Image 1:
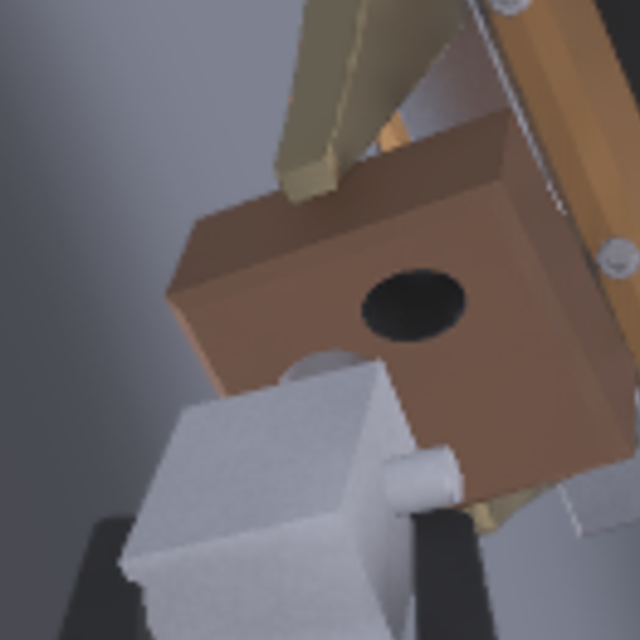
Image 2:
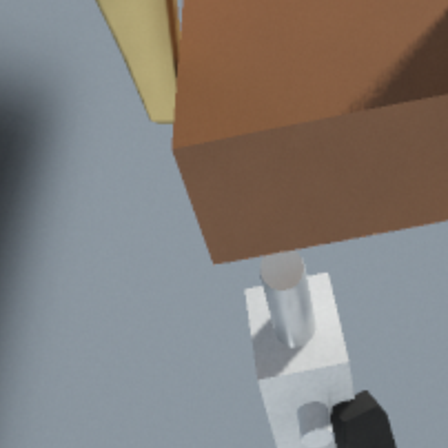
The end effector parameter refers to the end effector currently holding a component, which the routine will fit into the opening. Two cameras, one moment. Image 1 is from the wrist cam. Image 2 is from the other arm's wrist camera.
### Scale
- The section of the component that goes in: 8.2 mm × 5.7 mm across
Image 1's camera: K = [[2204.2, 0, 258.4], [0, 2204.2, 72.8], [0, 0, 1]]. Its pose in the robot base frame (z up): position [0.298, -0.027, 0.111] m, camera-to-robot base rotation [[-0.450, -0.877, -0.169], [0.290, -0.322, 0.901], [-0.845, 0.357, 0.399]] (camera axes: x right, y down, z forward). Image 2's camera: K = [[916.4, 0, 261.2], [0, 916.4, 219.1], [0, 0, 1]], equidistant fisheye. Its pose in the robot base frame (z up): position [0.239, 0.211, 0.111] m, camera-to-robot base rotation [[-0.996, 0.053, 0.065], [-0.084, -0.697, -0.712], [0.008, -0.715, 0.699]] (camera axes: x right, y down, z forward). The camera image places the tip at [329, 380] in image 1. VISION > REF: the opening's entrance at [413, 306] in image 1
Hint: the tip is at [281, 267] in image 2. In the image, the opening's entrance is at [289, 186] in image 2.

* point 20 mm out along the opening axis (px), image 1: [387, 435]
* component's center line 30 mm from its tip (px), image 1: [260, 600]
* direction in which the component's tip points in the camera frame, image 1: [0.19, -0.37, 0.91]
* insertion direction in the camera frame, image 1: [0.17, -0.41, 0.89]
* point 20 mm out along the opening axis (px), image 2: [321, 309]
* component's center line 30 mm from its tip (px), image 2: [314, 411]
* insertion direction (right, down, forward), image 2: [-0.22, -0.73, -0.65]
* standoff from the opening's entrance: 15.6 mm
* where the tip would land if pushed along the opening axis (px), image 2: [253, 170]
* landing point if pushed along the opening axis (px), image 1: [354, 283]
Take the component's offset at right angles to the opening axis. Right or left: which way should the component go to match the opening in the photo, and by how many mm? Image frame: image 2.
Right, 3.3 mm
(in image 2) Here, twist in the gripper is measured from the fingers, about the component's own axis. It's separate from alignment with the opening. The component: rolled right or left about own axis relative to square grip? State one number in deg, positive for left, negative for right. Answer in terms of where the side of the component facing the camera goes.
18
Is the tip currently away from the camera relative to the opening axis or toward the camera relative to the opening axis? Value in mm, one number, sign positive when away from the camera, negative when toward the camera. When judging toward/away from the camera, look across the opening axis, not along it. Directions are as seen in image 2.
4.4
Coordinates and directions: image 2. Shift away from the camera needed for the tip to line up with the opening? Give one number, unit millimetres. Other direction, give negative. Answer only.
-4.4
